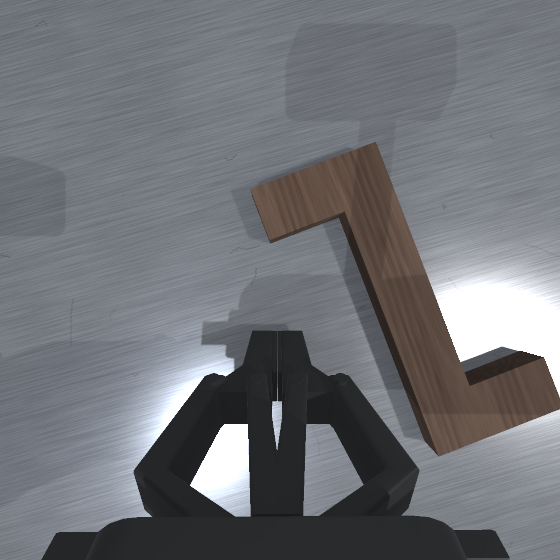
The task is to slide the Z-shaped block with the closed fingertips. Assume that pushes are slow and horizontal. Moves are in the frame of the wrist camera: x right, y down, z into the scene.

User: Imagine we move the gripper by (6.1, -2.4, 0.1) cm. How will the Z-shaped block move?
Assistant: It slides along with almost no turn.

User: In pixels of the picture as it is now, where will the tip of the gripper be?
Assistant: (412, 291)

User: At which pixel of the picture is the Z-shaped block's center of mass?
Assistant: (401, 297)

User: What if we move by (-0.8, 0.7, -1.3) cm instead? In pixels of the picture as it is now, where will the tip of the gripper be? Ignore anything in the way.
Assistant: (257, 367)

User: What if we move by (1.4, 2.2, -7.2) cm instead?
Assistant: (336, 509)
